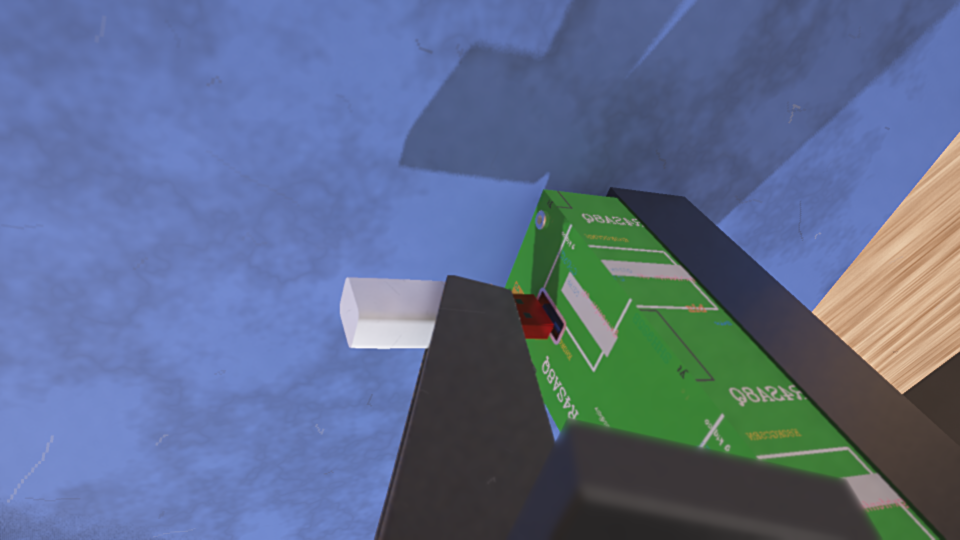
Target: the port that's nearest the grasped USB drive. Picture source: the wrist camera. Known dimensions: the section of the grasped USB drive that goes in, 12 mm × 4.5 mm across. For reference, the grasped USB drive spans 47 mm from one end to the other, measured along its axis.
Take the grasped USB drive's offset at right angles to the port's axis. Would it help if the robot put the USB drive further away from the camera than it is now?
No
